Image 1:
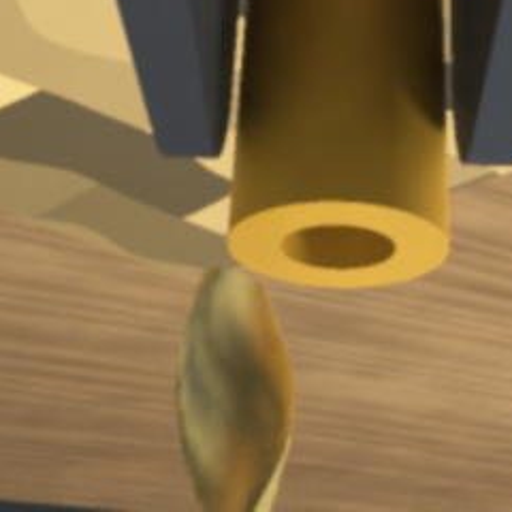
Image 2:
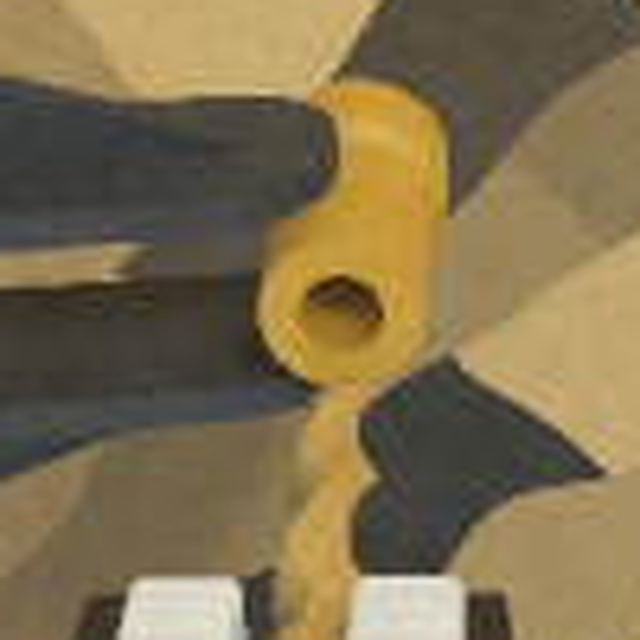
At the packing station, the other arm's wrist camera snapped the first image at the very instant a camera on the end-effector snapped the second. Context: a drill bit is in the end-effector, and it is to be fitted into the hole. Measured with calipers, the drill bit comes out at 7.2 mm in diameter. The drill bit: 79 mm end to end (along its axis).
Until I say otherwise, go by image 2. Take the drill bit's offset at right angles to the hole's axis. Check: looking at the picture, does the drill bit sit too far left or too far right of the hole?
Too far right

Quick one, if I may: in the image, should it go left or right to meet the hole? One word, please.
left

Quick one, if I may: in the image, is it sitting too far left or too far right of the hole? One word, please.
right

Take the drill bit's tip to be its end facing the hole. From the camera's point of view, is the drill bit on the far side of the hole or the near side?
The far side

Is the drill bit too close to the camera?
No.

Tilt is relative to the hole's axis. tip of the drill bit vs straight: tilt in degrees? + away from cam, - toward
+4°

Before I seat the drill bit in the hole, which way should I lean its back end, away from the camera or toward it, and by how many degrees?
Away from the camera, by 4 degrees.

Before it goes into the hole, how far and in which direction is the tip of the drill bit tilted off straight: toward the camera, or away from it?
4° away from the camera
